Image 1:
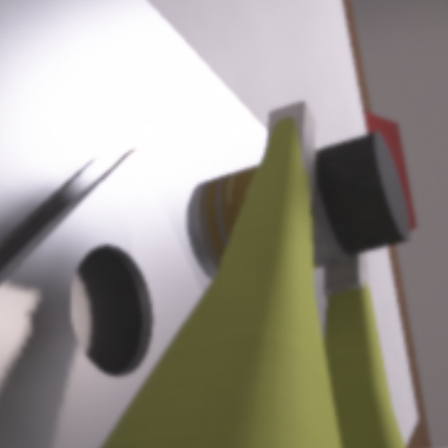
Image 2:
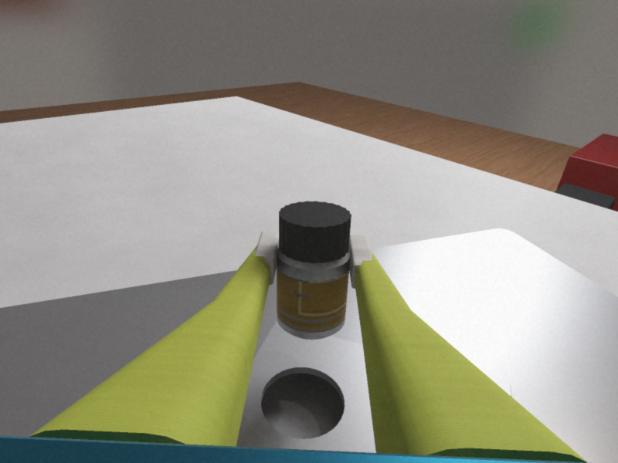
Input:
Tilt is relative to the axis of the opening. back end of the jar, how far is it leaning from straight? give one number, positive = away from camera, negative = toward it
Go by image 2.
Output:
+5°
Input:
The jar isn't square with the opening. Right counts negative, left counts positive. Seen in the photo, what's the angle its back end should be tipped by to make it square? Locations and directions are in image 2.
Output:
-2°
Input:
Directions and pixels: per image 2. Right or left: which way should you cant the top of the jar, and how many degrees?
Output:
Right, 2 degrees
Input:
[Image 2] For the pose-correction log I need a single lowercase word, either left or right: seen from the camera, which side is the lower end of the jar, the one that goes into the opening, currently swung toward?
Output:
right
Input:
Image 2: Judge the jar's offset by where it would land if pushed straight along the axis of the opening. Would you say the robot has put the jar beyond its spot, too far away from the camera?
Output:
Yes
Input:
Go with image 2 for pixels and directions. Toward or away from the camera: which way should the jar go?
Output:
Toward the camera
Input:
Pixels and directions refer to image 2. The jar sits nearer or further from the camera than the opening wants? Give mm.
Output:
Further, 18.8 mm.
